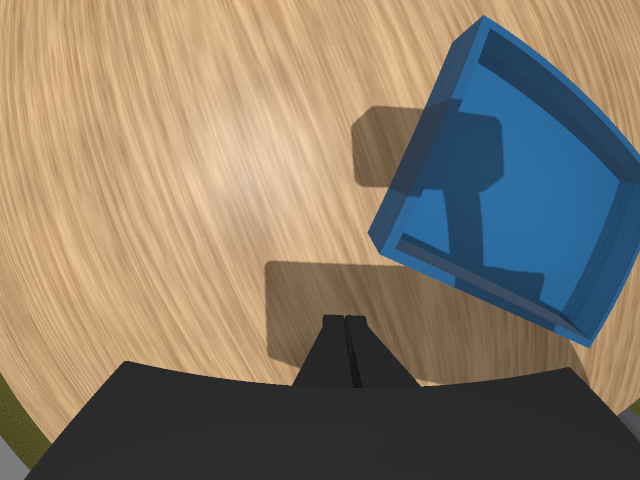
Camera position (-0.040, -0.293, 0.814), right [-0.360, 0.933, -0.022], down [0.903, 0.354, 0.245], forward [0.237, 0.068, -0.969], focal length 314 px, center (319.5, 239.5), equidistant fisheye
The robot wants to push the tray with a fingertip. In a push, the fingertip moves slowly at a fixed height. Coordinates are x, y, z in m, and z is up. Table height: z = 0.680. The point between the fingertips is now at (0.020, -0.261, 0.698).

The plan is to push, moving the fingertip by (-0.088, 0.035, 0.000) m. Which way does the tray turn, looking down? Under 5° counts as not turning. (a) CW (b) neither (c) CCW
a
